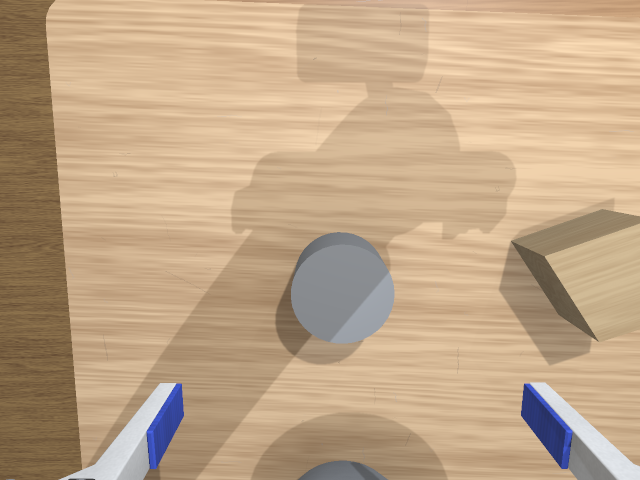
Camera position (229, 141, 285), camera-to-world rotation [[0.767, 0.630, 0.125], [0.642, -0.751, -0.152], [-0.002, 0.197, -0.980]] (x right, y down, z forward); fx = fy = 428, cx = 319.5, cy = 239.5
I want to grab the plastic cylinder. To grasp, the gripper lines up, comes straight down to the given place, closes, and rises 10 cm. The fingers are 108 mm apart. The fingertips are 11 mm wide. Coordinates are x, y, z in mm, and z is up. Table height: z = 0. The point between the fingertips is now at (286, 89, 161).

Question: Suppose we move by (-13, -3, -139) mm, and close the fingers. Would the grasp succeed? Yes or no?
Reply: Yes

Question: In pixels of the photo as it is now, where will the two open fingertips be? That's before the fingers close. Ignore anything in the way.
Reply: (232, 268) and (402, 267)

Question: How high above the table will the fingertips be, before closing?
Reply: 22 mm

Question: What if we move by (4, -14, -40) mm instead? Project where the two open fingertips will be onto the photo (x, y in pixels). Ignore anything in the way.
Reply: (201, 372) and (459, 372)

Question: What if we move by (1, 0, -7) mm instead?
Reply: (191, 389) and (514, 388)
